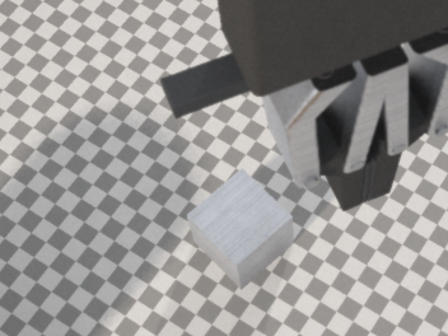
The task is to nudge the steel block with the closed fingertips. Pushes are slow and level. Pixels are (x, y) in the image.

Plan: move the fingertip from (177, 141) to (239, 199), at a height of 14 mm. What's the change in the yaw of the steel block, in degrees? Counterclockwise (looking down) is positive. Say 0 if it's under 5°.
-21
